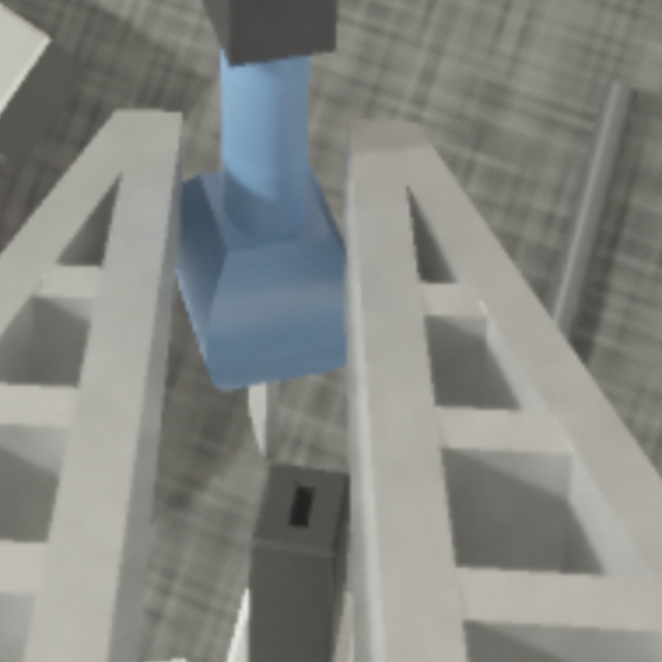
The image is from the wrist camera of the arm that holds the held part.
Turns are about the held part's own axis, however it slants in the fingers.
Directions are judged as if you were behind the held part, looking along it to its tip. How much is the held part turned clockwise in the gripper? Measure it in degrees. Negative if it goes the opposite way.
-16

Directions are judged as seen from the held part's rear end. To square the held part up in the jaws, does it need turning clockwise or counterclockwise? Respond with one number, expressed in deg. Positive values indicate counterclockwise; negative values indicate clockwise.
-16

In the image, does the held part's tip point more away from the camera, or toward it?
away
